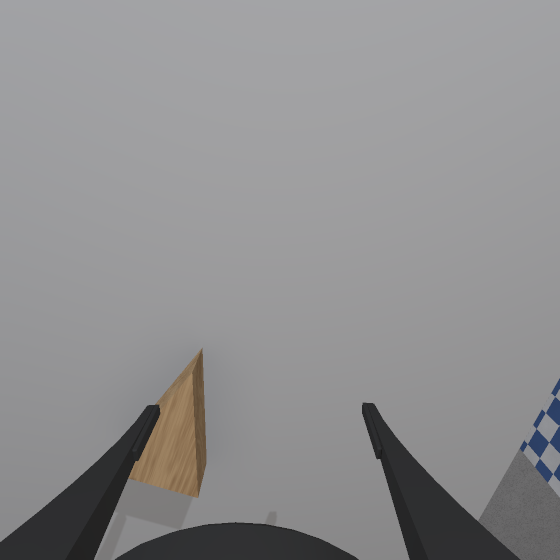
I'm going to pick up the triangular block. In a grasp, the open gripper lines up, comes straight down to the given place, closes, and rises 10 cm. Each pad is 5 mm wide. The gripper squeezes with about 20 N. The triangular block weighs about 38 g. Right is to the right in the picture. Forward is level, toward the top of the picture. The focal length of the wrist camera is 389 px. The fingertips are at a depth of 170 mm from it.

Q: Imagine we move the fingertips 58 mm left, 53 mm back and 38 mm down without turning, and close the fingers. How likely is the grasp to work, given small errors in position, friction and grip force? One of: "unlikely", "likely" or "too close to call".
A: too close to call
